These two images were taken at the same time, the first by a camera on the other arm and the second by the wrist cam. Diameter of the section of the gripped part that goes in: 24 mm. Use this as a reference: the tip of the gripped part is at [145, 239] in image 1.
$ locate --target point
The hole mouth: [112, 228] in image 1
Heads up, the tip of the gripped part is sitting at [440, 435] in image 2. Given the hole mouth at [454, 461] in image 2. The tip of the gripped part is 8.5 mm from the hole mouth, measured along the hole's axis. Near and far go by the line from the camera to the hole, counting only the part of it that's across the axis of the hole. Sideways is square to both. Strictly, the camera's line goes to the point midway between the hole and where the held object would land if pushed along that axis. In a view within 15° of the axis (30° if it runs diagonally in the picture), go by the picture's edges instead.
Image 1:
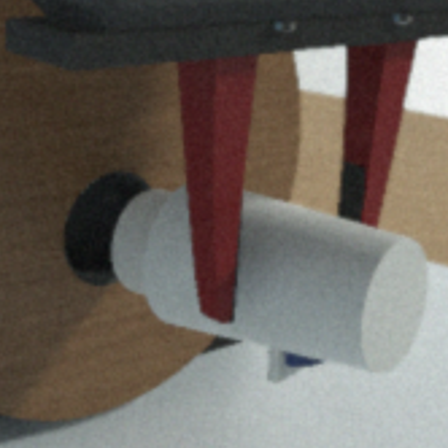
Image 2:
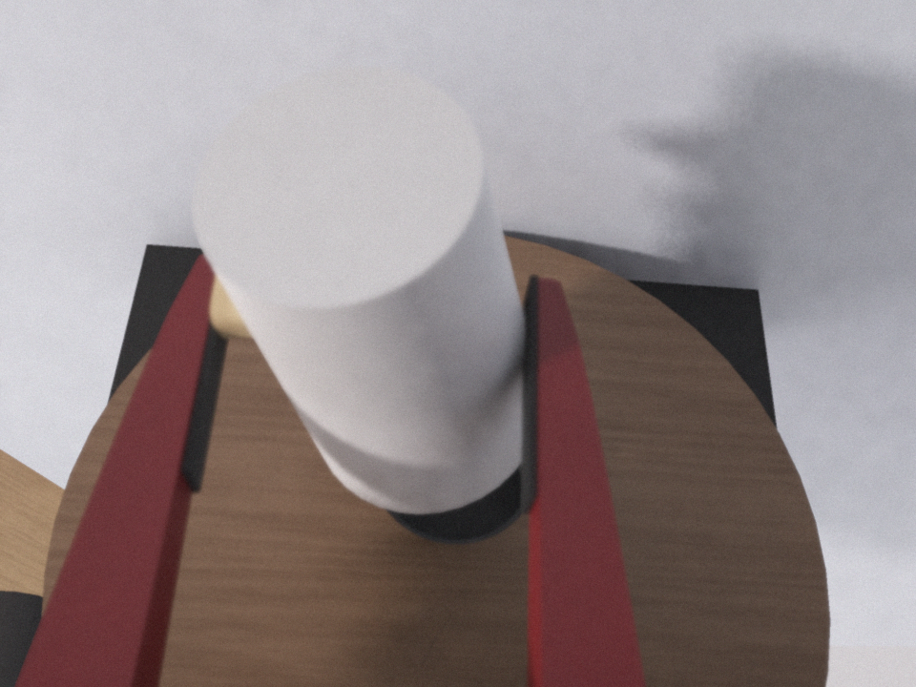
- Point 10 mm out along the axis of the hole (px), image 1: [139, 240]
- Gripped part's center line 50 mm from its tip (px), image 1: [333, 289]
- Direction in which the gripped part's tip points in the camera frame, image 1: [-0.82, -0.15, 0.55]
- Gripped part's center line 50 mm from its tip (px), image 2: [369, 262]
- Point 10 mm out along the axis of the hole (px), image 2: [459, 437]
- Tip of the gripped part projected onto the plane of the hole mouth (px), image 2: [437, 456]
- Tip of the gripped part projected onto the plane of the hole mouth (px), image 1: [122, 229]

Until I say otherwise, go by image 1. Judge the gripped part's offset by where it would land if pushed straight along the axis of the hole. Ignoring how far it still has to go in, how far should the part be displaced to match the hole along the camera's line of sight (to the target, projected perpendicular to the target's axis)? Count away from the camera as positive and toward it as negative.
-3 mm

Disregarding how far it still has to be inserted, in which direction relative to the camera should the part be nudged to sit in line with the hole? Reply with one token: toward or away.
toward

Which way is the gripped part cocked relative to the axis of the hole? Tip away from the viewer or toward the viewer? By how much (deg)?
Toward, 9.6°

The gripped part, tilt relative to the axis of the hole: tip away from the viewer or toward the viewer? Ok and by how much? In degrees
Toward, 9.6°

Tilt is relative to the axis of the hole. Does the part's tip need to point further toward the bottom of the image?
No

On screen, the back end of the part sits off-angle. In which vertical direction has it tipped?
Up
